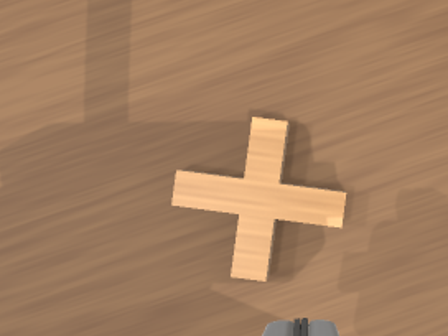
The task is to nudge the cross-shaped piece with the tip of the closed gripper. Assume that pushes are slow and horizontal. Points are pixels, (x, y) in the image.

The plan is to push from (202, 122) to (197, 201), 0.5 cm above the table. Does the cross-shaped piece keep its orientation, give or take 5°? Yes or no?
No
